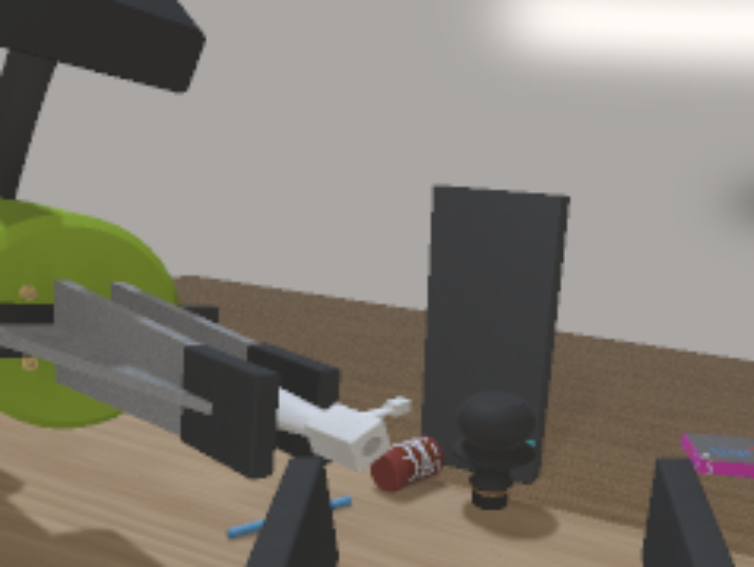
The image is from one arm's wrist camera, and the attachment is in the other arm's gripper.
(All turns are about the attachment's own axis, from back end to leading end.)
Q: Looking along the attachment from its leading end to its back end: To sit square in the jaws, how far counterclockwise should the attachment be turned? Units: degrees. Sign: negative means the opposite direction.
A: -25
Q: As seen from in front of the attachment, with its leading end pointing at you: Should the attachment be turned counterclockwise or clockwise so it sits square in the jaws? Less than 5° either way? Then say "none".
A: clockwise
